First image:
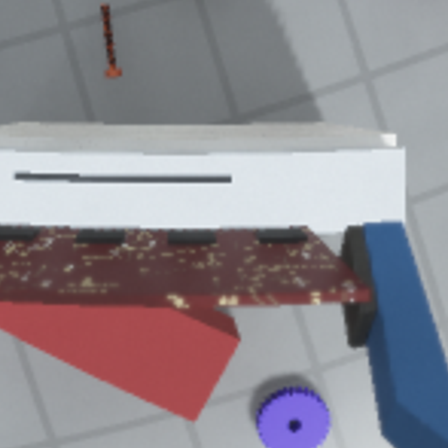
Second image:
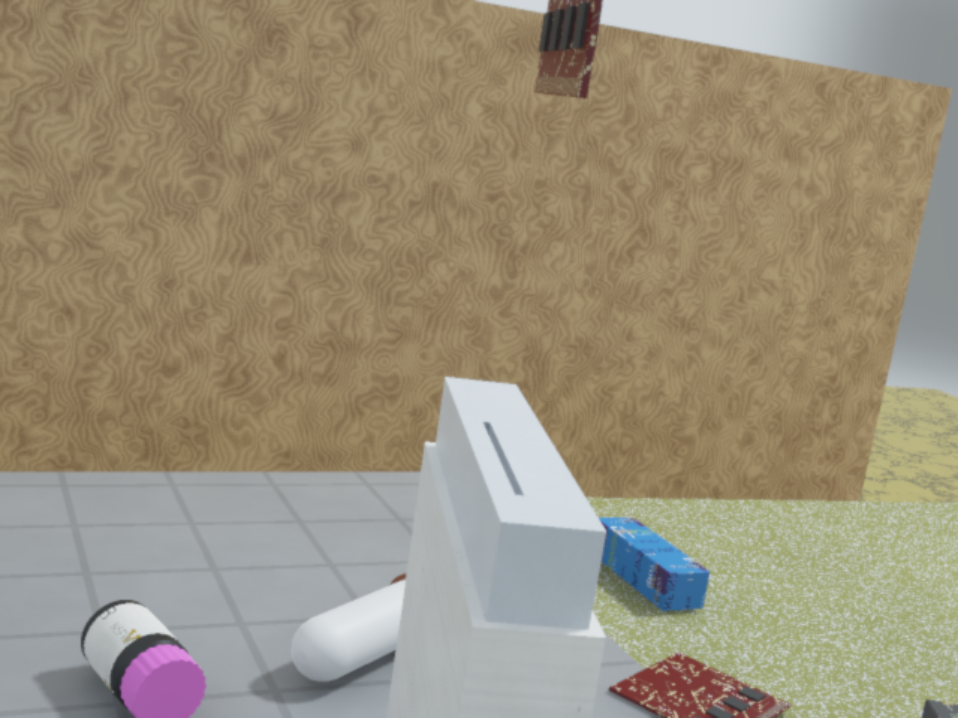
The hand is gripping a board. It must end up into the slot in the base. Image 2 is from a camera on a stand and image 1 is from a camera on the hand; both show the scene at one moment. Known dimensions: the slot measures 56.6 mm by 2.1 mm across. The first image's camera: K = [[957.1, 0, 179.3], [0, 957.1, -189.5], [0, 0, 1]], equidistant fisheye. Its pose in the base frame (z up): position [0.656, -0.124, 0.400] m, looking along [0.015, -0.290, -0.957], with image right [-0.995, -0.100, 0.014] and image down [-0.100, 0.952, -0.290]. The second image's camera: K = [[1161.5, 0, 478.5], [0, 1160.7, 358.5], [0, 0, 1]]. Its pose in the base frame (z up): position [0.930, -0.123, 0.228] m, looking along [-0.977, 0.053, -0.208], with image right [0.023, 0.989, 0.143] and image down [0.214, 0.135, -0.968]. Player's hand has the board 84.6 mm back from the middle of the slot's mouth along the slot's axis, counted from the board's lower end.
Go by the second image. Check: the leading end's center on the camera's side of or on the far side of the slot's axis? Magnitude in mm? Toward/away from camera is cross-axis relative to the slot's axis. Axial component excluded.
far side, 7.6 mm
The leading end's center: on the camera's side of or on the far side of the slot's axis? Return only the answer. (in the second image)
far side
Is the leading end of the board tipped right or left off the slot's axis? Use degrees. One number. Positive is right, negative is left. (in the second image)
0
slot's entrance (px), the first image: (122, 179)
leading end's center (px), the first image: (143, 232)
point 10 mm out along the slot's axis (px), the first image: (120, 182)
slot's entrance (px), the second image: (501, 455)
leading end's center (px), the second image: (558, 95)
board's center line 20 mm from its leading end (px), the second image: (572, 5)
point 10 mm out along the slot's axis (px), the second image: (507, 414)
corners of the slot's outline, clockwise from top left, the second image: (482, 421), (490, 422), (524, 495), (514, 494)
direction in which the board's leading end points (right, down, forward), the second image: [-0.14, 0.96, 0.22]
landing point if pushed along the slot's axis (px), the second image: (503, 446)
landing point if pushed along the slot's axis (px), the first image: (151, 185)
